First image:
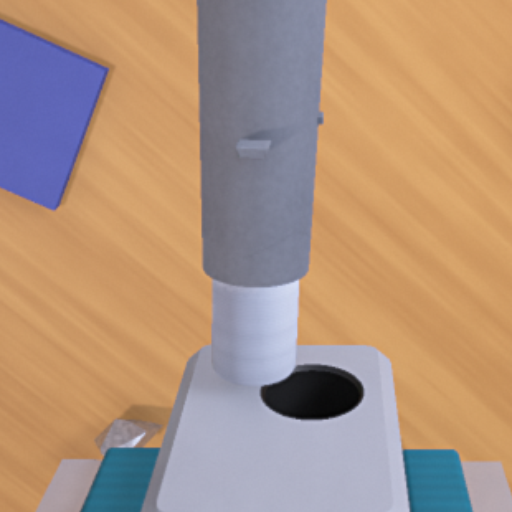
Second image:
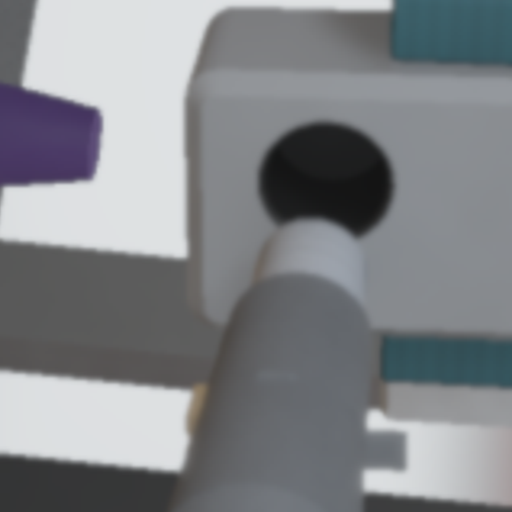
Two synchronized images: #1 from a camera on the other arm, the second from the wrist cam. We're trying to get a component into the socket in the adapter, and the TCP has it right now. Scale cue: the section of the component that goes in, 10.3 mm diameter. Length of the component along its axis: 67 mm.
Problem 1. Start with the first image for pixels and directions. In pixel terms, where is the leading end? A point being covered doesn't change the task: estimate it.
[253, 365]
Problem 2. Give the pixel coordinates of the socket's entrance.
[312, 390]
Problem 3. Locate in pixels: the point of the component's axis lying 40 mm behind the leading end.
[261, 38]
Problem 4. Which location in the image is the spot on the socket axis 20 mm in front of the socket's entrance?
[313, 241]
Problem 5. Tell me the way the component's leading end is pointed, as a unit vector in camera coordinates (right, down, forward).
[-0.06, 0.95, 0.32]
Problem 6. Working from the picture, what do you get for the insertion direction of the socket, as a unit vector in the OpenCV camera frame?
[-0.02, 0.94, 0.35]
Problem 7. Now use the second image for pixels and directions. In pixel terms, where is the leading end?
[312, 267]
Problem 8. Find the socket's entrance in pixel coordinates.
[326, 184]
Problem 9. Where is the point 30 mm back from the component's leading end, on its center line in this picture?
[279, 444]
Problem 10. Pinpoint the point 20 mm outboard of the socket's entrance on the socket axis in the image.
[314, 290]
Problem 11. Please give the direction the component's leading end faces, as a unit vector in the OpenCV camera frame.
[0.05, -0.34, 0.94]
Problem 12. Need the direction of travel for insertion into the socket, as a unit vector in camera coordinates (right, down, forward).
[0.02, -0.37, 0.93]
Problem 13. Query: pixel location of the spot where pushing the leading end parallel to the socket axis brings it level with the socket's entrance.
[313, 253]
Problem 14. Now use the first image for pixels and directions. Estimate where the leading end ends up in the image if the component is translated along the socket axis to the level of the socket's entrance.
[254, 385]
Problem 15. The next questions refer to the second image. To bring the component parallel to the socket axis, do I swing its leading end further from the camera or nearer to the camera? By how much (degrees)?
nearer, 1.8°
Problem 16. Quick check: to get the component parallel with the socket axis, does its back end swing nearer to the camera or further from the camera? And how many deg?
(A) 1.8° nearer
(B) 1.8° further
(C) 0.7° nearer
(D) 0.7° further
B
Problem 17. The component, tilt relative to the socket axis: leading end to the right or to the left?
right
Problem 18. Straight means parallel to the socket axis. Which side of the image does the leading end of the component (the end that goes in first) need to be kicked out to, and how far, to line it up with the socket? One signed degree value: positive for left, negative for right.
1.9°
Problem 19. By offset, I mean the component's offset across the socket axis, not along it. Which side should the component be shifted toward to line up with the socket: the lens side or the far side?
the lens side
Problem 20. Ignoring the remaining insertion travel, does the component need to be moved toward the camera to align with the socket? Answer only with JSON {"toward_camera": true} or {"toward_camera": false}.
{"toward_camera": true}
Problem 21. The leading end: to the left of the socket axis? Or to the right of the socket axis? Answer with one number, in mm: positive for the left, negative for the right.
0.4
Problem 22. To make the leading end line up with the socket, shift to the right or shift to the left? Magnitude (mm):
right, 0.4 mm
